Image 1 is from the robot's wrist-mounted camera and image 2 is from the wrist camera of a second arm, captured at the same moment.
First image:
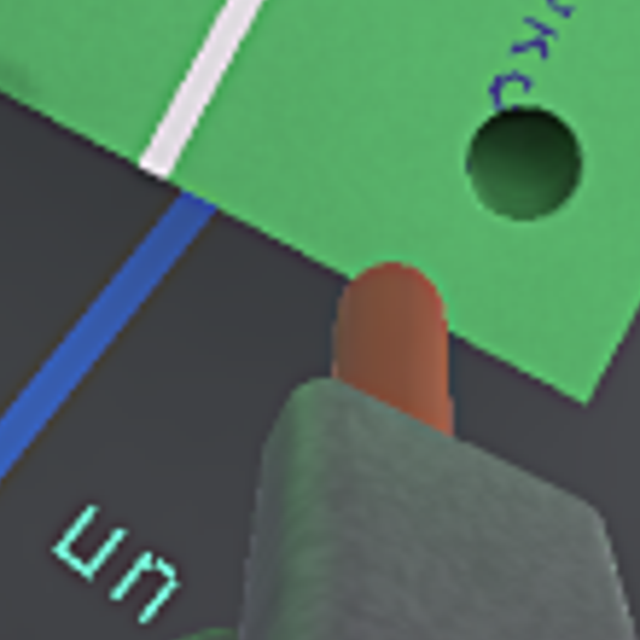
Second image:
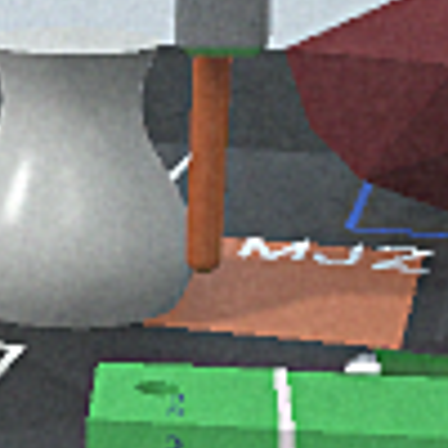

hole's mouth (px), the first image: x=523, y=164
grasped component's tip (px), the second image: x=202, y=272
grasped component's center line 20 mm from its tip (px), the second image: x=208, y=155
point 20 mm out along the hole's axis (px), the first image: x=537, y=293
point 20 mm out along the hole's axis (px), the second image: x=161, y=271
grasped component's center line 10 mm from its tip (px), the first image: x=390, y=371
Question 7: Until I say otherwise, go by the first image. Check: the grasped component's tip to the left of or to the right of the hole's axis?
left
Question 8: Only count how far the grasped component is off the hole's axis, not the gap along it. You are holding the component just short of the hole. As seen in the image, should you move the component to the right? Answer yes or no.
Yes
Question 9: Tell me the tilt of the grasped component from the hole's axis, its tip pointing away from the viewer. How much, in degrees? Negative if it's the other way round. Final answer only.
+2
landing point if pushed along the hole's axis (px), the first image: x=395, y=179
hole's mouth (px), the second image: x=158, y=387
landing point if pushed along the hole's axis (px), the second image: x=199, y=379
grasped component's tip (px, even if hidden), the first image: x=391, y=301
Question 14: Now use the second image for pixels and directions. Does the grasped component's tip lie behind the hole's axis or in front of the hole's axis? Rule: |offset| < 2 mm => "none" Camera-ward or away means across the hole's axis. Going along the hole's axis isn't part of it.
behind
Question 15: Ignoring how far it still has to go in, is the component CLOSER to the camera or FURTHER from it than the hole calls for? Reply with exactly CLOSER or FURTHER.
FURTHER
